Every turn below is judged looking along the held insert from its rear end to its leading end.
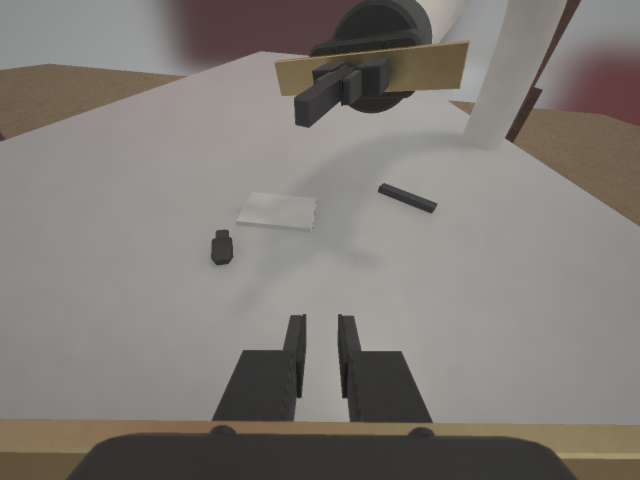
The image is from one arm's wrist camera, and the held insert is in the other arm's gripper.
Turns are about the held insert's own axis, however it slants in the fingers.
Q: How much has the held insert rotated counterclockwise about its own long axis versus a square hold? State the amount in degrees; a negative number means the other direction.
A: 10
